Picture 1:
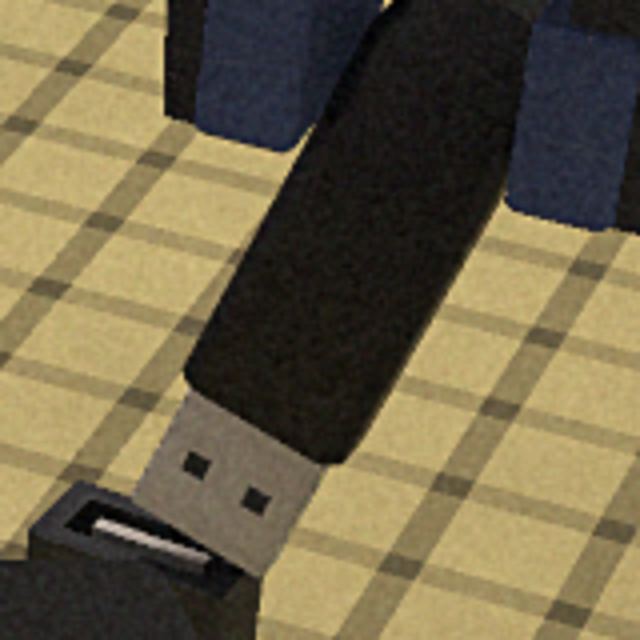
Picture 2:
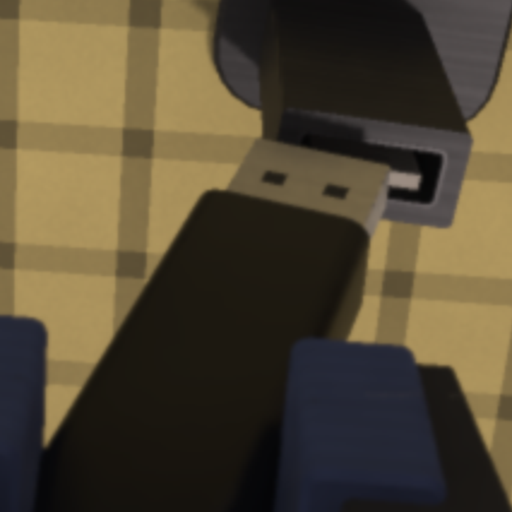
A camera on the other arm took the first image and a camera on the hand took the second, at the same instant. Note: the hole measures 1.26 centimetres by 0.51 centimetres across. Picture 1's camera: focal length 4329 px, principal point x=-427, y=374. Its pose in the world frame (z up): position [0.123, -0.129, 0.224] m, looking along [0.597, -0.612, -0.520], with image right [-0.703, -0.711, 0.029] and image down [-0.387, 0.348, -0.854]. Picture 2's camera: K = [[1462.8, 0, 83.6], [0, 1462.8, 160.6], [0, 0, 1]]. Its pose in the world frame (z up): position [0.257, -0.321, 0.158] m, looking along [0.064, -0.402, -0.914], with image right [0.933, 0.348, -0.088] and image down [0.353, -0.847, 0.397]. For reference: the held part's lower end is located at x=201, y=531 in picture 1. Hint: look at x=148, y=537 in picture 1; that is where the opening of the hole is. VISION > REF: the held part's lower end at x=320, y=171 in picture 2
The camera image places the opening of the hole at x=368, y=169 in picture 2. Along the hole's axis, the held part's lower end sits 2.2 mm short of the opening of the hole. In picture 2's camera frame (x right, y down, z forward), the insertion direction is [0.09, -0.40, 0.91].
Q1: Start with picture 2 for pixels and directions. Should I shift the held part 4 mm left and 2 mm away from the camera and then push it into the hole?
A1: Not yet. That move goes the wrong way. Swing the held part's back end 20° right and 5° toward the camera, pivoting on its tip. Turn it 5° clockwise, as seen from its back end. Move the held part 4 mm right and 2 mm away from the camera. Then push it straight in.
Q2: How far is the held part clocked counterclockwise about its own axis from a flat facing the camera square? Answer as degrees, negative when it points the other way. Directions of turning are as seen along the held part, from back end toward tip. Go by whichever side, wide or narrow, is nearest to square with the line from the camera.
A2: 17
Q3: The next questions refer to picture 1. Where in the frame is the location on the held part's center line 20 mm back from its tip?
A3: x=317, y=324
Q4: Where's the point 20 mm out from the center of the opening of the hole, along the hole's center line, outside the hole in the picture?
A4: x=173, y=318
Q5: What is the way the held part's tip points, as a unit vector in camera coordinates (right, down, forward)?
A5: [-0.37, 0.80, 0.47]
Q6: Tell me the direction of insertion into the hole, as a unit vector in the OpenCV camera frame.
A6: [-0.03, 0.85, 0.52]
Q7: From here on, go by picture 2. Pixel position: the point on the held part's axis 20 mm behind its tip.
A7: x=252, y=306
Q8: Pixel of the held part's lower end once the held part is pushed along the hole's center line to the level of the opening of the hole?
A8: x=319, y=161
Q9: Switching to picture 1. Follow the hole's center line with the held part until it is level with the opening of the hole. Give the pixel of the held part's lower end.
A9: x=198, y=555
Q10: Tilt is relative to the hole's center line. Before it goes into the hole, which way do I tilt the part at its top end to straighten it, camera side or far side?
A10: Camera side
